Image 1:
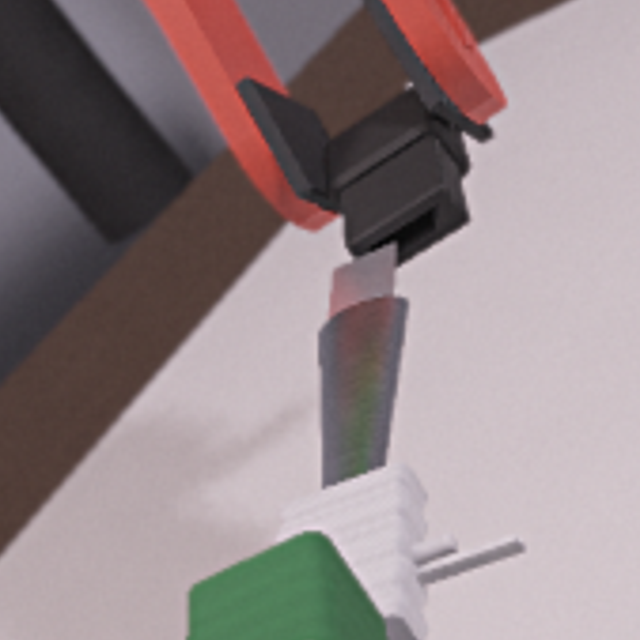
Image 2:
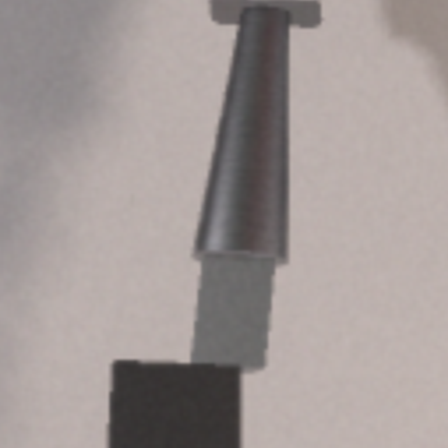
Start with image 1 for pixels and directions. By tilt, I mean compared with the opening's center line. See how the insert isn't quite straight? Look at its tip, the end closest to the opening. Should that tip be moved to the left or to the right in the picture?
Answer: Left

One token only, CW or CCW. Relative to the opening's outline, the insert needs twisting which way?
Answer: CCW

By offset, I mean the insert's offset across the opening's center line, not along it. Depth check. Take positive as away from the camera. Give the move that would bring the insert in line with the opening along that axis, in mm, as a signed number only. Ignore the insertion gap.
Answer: -2

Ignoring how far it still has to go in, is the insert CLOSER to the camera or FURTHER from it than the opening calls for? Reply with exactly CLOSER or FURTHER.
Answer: FURTHER

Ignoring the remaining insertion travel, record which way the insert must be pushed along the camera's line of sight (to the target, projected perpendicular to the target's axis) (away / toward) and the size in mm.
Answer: Toward, 2 mm

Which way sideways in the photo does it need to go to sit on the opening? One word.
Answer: right

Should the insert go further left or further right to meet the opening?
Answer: right

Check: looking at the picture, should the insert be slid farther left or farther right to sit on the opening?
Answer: Farther right
